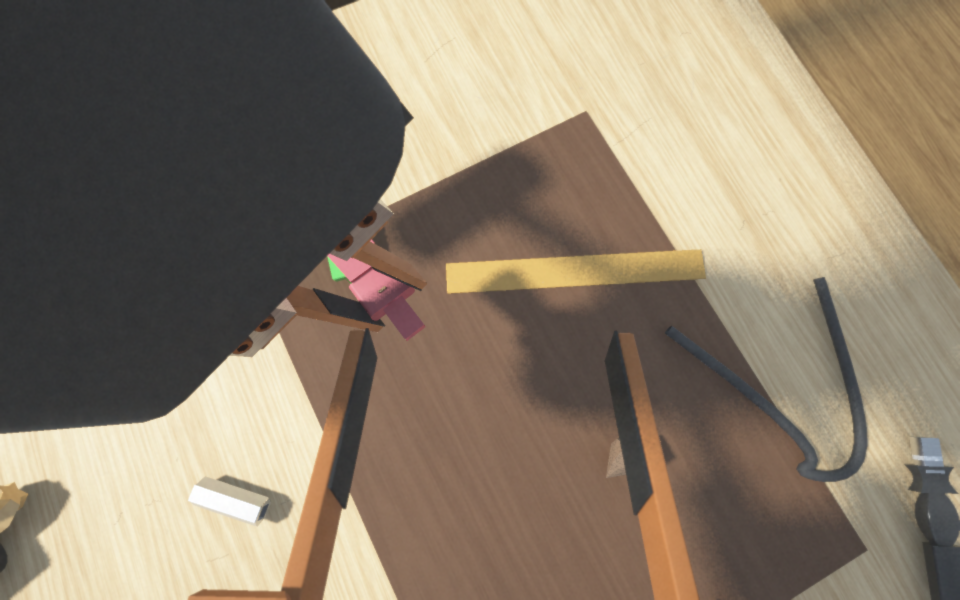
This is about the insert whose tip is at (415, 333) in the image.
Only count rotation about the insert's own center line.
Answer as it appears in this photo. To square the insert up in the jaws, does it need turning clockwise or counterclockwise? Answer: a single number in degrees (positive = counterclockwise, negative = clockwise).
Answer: 15.0

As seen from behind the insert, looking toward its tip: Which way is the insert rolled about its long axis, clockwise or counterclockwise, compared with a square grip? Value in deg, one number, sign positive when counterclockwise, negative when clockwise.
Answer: 15.0

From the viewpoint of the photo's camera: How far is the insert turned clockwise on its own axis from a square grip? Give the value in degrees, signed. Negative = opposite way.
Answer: 15.0

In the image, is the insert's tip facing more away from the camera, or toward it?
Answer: toward
